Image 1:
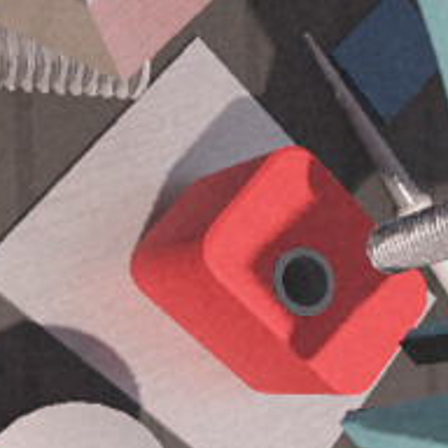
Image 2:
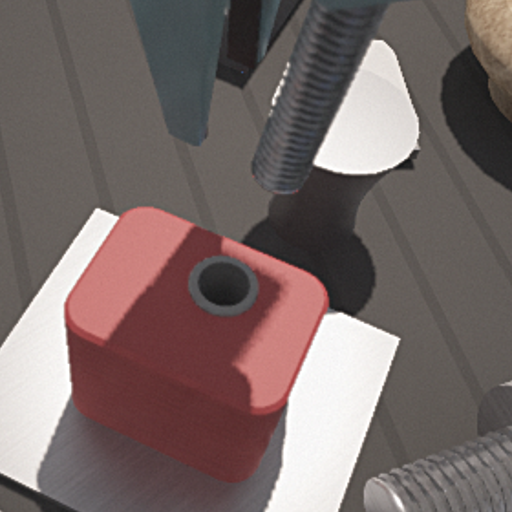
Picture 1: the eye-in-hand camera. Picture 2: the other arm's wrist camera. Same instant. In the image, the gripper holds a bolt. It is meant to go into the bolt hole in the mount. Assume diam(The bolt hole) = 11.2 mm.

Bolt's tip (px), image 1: [389, 249]
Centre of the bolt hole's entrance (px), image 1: [305, 281]
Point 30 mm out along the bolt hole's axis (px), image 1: [381, 269]
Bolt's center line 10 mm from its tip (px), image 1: [416, 240]
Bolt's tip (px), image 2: [278, 172]
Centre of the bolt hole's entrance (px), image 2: [224, 283]
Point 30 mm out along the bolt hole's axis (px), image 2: [243, 196]
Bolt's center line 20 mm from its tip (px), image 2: [312, 91]
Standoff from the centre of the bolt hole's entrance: 38.9 mm
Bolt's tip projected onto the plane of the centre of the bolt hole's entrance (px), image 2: [246, 291]
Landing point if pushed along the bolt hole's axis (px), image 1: [288, 267]

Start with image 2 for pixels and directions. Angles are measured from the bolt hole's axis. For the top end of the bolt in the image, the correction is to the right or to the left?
left

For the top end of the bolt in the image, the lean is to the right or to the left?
right

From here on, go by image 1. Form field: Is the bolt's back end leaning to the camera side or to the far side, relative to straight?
The back end leans 3.4° to the camera side.

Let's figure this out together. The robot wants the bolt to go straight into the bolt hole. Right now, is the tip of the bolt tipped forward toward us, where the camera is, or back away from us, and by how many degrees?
Back away from us, 3.4 degrees.
